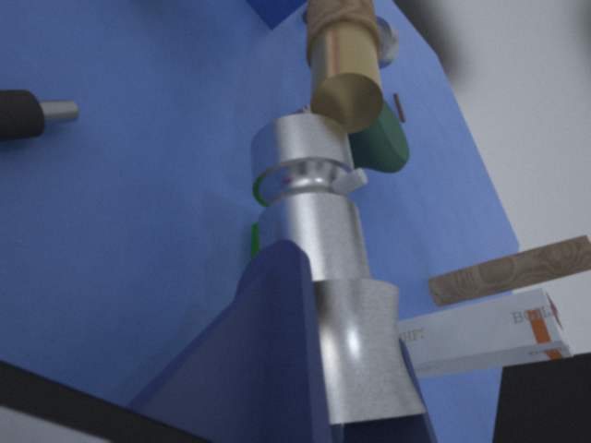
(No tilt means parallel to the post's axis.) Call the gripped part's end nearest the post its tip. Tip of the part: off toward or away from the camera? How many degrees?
Toward, 9°
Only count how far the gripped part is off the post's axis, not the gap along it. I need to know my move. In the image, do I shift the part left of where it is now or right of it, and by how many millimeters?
Right of it, 14 mm
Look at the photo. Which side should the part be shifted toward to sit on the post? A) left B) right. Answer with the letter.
B
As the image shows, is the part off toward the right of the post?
No
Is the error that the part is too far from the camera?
Yes
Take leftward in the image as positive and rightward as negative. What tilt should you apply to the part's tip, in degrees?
-7°
